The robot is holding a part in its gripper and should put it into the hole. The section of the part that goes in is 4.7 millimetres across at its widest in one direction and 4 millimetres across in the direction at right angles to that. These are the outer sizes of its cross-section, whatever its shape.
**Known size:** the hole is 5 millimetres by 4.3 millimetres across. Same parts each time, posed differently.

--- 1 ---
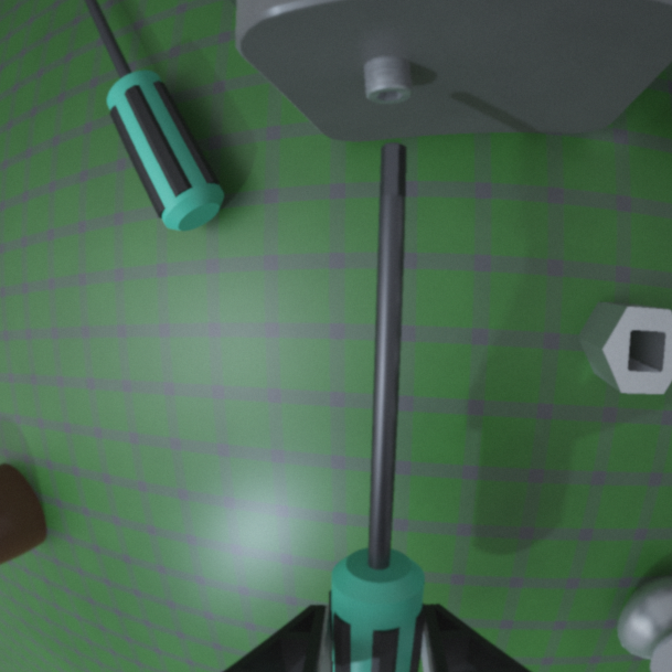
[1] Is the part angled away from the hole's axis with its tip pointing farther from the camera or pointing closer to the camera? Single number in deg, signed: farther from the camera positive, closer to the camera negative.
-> +2

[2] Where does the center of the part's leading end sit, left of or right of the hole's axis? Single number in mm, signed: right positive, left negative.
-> 0.0

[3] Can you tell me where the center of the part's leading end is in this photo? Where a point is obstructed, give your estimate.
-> [393, 145]

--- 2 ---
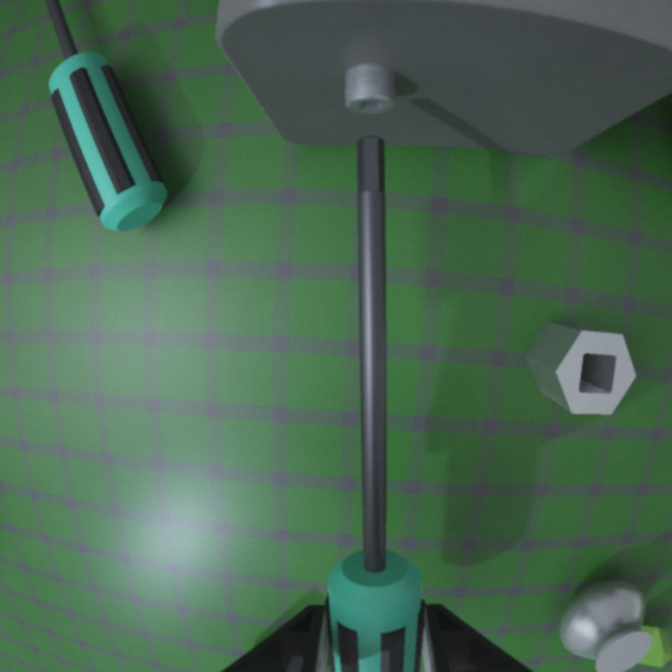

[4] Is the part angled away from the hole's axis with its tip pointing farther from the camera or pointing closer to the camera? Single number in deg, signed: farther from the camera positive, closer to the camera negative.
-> 0

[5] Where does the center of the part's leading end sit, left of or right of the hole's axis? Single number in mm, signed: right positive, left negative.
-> 0.0

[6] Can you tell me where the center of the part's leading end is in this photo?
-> [370, 138]

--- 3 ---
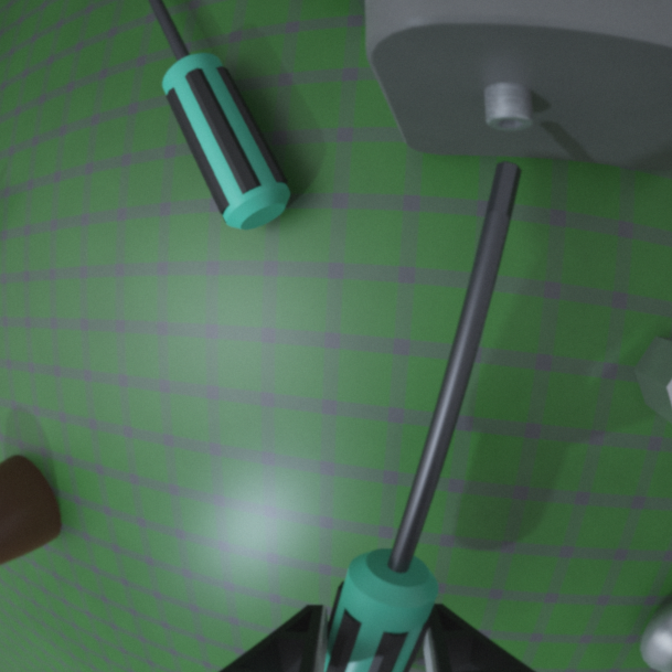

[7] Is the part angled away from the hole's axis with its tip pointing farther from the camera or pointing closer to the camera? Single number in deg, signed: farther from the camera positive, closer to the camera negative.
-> +6

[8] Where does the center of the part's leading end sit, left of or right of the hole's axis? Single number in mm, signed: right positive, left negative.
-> -0.4

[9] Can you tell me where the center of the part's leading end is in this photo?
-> [509, 165]

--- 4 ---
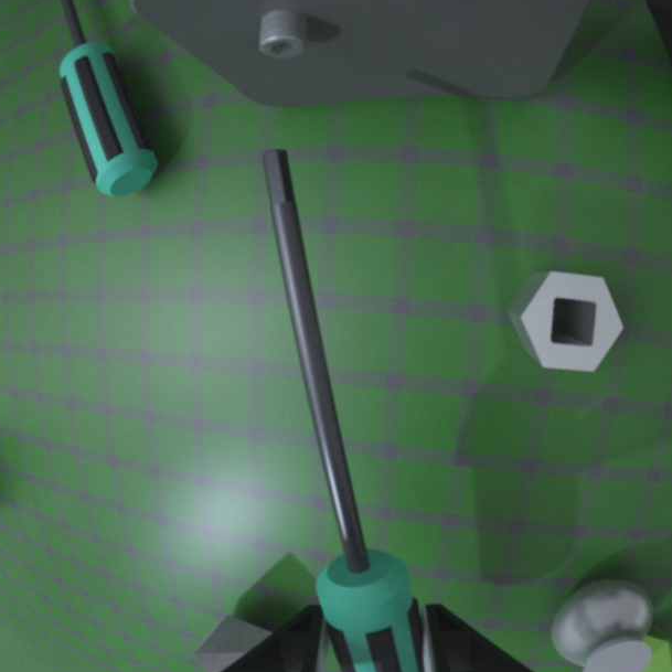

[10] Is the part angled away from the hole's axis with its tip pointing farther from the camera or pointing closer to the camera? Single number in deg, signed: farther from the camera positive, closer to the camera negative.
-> +3

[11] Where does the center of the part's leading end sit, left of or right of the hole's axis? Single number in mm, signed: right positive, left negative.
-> -1.0

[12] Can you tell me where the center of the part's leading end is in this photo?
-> [274, 152]

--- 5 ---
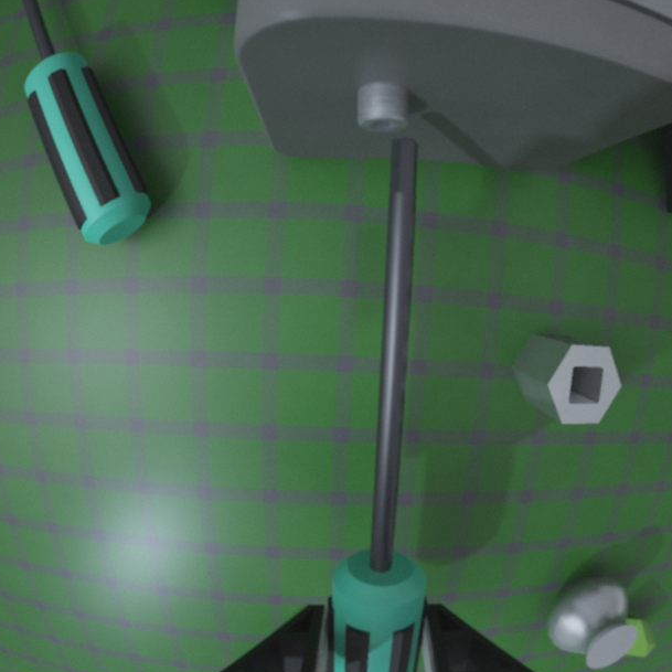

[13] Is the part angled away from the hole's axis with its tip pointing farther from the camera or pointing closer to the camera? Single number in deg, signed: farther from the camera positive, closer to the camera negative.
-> +1

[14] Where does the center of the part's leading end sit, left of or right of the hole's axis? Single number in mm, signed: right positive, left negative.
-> +3.6

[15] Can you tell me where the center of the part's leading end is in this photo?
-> [405, 141]

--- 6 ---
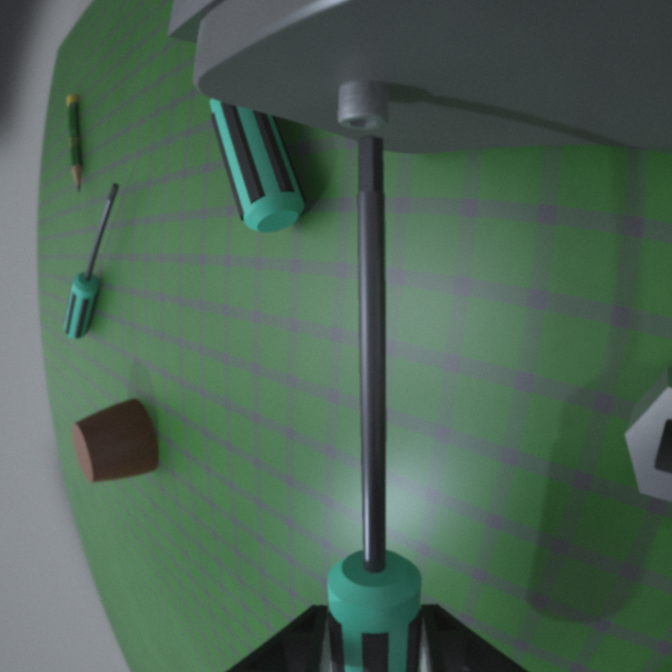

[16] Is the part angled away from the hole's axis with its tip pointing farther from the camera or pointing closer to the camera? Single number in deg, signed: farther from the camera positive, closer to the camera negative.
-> +2

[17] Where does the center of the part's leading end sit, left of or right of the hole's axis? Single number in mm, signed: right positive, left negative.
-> +1.3

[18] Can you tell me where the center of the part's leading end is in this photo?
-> [370, 138]
